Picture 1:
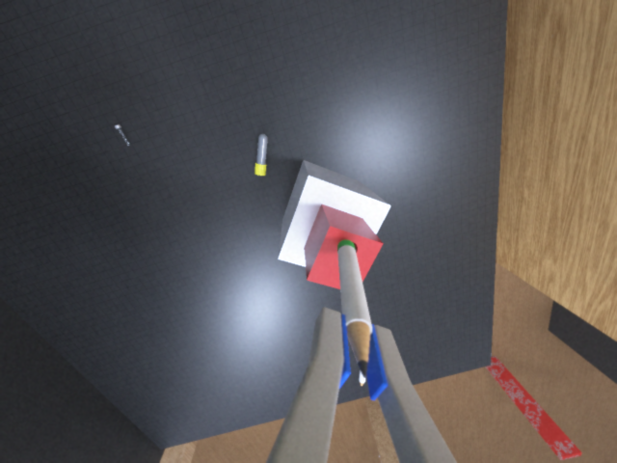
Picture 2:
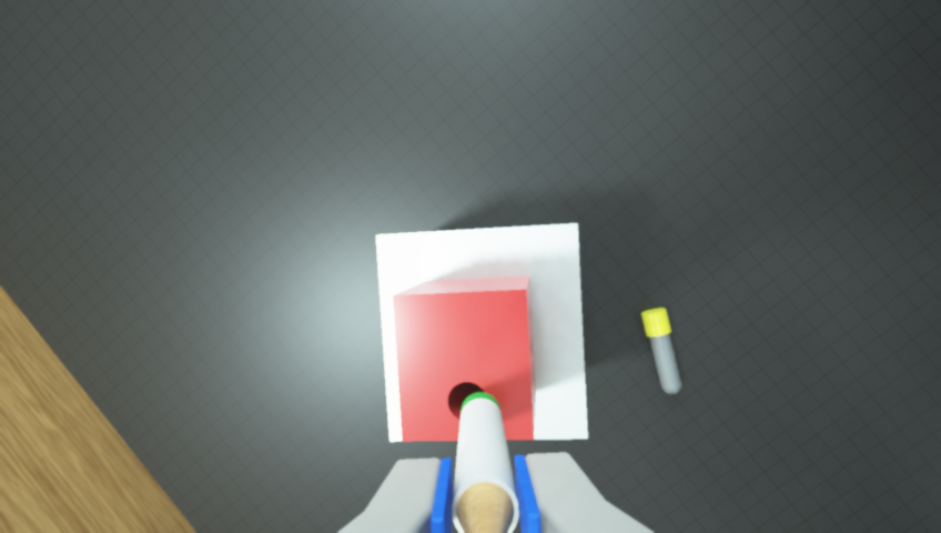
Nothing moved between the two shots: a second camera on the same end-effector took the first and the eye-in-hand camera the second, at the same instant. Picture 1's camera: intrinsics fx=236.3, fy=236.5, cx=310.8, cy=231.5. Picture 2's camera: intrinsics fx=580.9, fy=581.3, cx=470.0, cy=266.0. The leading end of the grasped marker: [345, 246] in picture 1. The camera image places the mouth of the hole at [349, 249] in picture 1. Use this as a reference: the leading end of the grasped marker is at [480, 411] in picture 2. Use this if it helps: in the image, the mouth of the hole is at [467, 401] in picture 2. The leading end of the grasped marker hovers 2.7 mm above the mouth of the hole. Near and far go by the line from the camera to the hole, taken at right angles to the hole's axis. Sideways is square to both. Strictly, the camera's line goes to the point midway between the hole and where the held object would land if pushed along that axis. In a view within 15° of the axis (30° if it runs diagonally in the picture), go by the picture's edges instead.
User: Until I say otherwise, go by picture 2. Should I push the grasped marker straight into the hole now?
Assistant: No. Swing the grasped marker's rear end 5° left and 6° away from the camera, pivoting on its leading end. Move the grasped marker 5 mm left. Then guide it straight in.
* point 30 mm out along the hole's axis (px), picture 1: [359, 271]
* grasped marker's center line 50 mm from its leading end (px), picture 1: [352, 290]
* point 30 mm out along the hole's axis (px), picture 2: [453, 434]
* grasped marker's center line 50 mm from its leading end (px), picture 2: [483, 463]
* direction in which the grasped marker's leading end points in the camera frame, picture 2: [0.01, 0.01, 1.00]
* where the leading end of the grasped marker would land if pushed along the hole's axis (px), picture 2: [481, 408]
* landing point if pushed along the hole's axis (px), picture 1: [344, 245]
